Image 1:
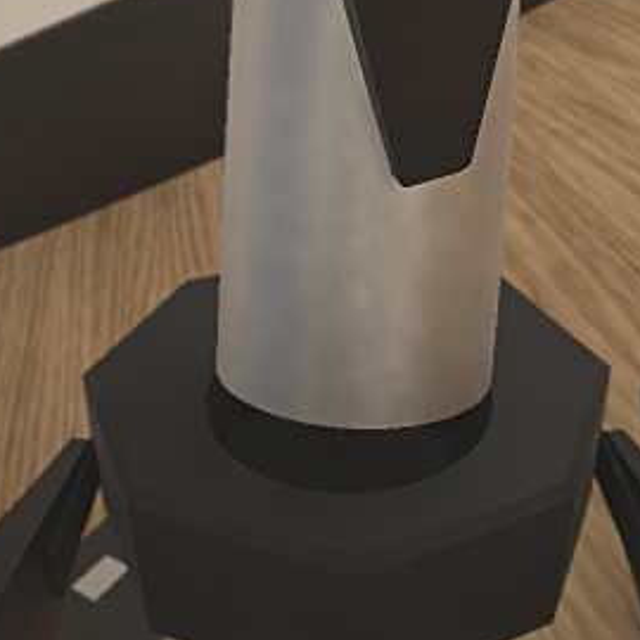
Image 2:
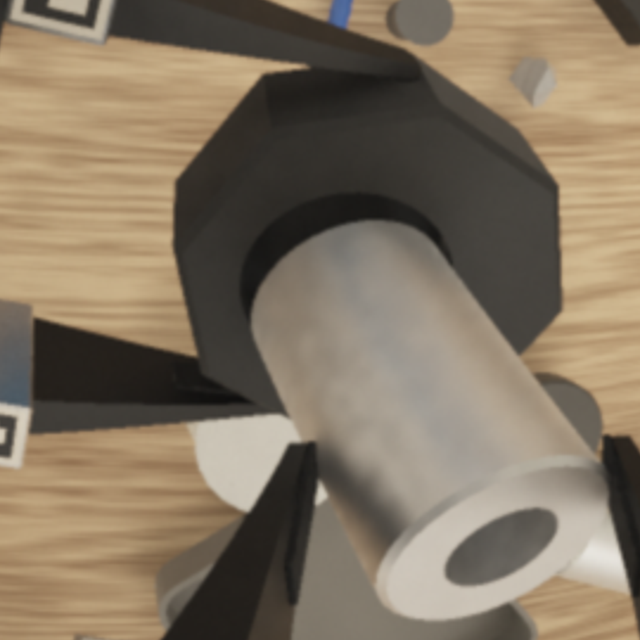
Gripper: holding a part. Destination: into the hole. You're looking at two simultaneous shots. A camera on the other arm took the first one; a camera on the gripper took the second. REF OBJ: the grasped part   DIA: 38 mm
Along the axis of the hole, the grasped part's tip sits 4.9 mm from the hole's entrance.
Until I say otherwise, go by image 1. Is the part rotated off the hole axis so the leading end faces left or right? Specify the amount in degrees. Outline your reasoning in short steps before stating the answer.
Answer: Leading end at (353, 371)
30 mm back along its center line: (366, 167)
If it were straight, that would be at (353, 184)
The difference has a component of 13.6 px right
At about 7.66 px/mm, that's 13.6 / 7.66 = 1.8 mm
Its tail end leans asin(1.8 / 30) = 3° that way, so its leading end points left
Final answer: left, 3°
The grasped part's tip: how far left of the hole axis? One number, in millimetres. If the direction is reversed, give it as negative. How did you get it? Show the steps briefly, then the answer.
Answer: Leading end at (353, 371), hole at (348, 398)
Gap along the axis ≈ 4.9 mm
Pushed straight in, it lands at (353, 398)
Its miss has a component of 4.6 px right
Scale that way ≈ 7.11 px/mm
Offset = 4.6 / 7.11 = 0.6 mm
Final answer: -0.6
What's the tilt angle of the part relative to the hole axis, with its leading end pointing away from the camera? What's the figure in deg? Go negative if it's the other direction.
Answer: -14
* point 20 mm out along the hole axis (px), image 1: (348, 283)
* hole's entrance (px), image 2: (347, 285)
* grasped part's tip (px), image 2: (350, 302)
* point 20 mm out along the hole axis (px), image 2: (364, 347)
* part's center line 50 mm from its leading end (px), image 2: (471, 500)
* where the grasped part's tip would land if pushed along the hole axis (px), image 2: (347, 288)
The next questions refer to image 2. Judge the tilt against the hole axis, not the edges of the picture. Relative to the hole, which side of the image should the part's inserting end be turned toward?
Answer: Right
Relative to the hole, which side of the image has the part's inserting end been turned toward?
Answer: Left
